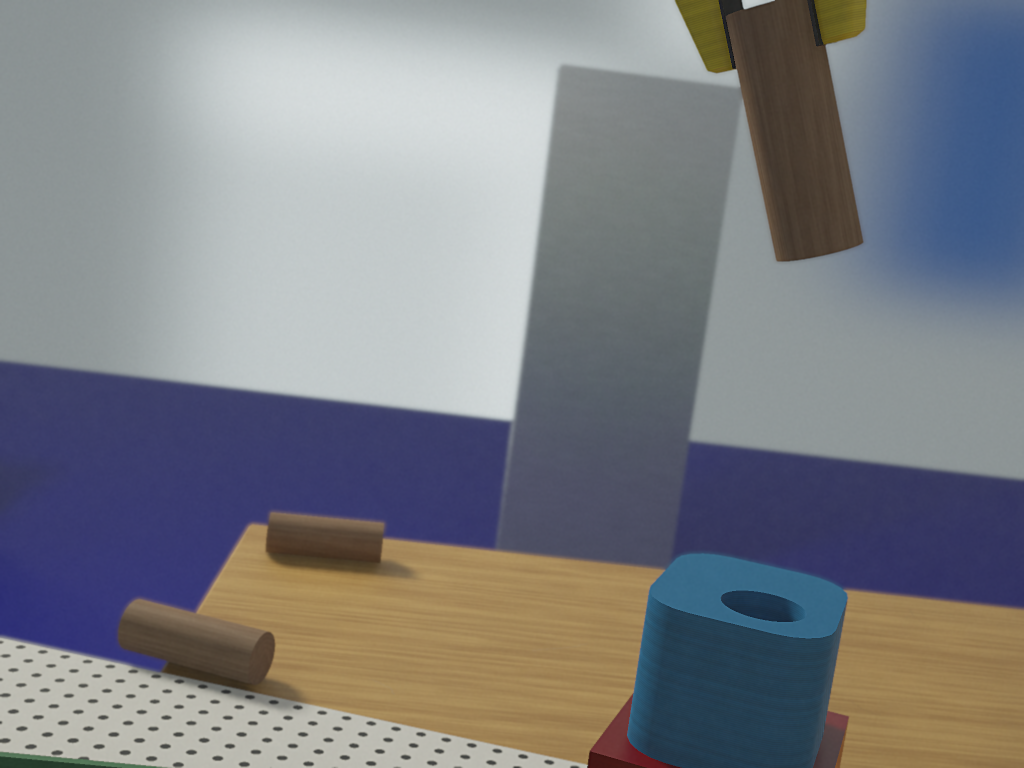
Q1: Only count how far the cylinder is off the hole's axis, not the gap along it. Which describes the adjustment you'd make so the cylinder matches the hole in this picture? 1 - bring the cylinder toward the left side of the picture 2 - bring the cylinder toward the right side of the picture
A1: 2
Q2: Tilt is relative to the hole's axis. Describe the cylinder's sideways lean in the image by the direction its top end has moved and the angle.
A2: Left, 20°
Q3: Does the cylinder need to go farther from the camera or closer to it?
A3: Farther from the camera, by 2 mm.
